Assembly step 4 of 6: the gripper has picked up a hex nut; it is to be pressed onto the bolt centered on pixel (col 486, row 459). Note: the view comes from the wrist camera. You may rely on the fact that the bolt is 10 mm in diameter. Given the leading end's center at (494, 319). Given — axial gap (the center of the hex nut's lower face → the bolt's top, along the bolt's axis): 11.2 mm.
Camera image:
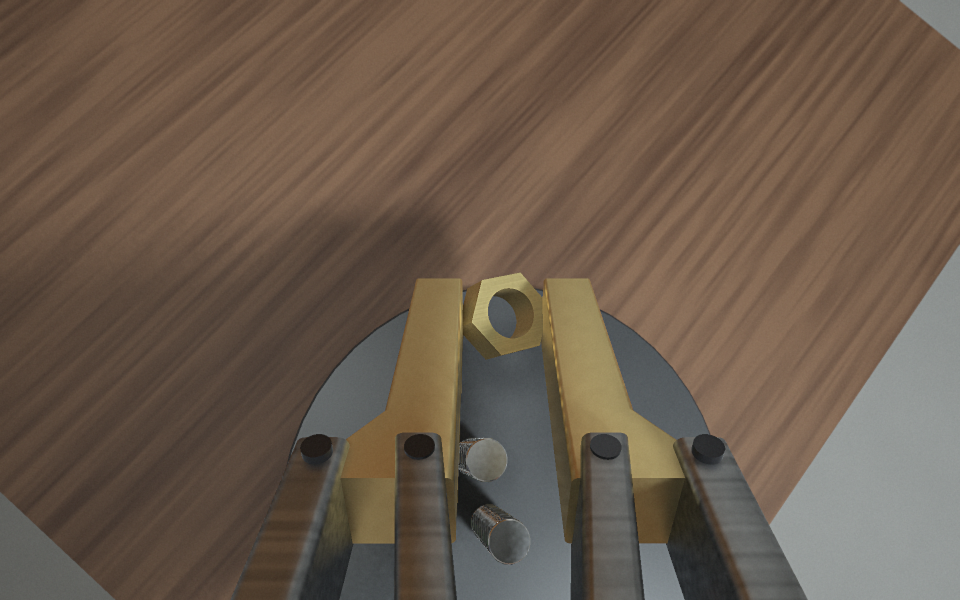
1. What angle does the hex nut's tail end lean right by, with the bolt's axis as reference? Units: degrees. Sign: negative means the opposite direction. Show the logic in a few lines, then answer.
Leading end at (494, 319)
10 mm back along its center line: (514, 311)
If it were straight, that would be at (501, 311)
The difference has a component of 13.2 px right
At about 4.79 px/mm, that's 13.2 / 4.79 = 2.8 mm
Its tail end leans asin(2.8 / 10) = 16° that way, so its leading end points left
=> 16

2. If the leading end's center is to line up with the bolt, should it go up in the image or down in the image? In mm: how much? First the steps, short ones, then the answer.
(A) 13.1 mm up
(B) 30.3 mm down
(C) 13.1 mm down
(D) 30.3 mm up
Leading end at (494, 319), bolt at (486, 459)
Gap along the axis ≈ 11.2 mm
Pushed straight on, it lands at (487, 328)
Its miss has a component of 131.5 px up in the image
Scale that way ≈ 4.34 px/mm
Offset = 131.5 / 4.34 = 30.3 mm
=> B

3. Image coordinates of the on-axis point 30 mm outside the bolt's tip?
(508, 464)
